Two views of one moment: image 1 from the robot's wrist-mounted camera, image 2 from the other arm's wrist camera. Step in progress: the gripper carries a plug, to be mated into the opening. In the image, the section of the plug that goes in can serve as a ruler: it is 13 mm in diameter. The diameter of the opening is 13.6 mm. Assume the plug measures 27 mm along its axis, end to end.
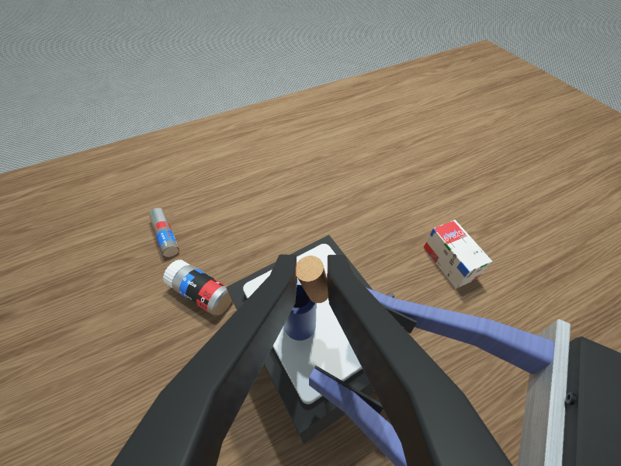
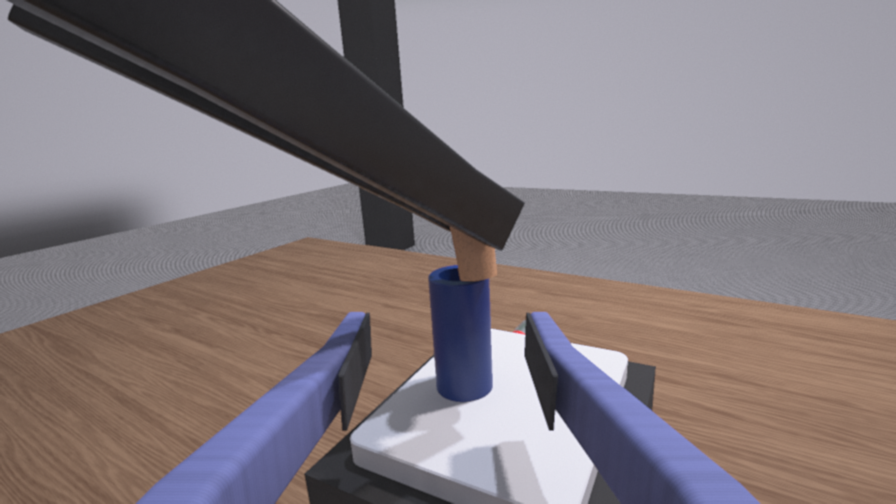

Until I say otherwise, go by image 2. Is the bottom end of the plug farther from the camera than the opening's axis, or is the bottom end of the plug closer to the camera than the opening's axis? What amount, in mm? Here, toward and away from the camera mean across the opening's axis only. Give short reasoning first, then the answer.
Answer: Image 2: lower end at [478, 276], opening at [458, 274]
Image 1: lower end at [319, 293], opening at [297, 296]
Let g be the gap along the axis, d the offset away from image 2's camera, and s the offset to the right in image 2
s ≈ 6.5 mm
In image 2 it looks -1.2 mm out along the axis: 0.94 g + 0.34 d - 0.01 s = -1.2
In image 1 it looks 11.5 mm across the axis (right is positive): -0.8 d + 0.6 s = 11.5
Solving: g = 2.2 mm, d = -9.5 mm
Final answer: 9.5 mm closer
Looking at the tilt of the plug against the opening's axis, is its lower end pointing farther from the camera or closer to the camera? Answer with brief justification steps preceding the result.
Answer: If it were straight, the plug would be seen about 70° from end-on
It's seen about 79° from end-on
Its top leans 79 - 70 = 9° farther from the camera, so its lower end points closer to the camera
Final answer: closer
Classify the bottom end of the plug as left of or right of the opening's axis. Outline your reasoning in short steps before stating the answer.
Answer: Lower end at [478, 276], opening at [458, 274]
Gap along the axis ≈ 2.2 mm
Pushed straight in, it lands at [479, 283]
Its miss has a component of 20.1 px right
Scale that way ≈ 3.07 px/mm
Offset = 20.1 / 3.07 = 6.5 mm
Final answer: right
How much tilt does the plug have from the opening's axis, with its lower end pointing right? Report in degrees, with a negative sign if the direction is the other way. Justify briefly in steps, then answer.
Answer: Lower end at [478, 276]
10 mm back along its center line: [474, 245]
If it were straight, that would be at [477, 246]
The difference has a component of 3.3 px left
At about 3.23 px/mm, that's 3.3 / 3.23 = 1.0 mm
Its top leans asin(1.0 / 10) = 6° that way, so its lower end points right
Final answer: 6
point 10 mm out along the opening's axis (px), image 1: [297, 287]
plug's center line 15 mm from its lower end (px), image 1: [313, 280]
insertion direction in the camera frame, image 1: [0.00, 0.59, 0.81]
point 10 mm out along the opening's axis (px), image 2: [456, 245]
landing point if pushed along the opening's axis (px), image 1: [319, 294]
